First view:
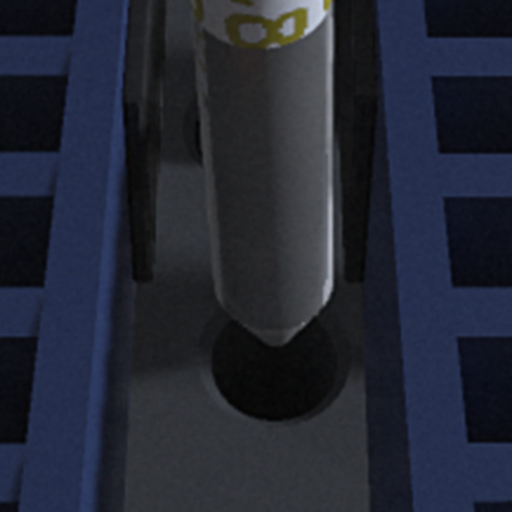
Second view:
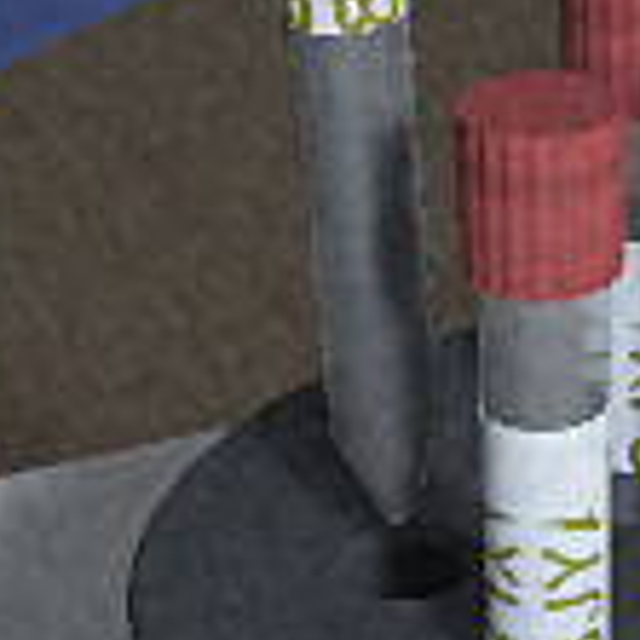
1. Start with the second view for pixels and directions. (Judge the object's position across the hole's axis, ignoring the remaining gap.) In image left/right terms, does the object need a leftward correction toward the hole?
No
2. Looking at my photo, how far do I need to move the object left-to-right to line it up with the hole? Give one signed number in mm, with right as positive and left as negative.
+1 mm
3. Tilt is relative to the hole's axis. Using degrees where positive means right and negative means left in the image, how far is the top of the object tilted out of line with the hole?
-2°
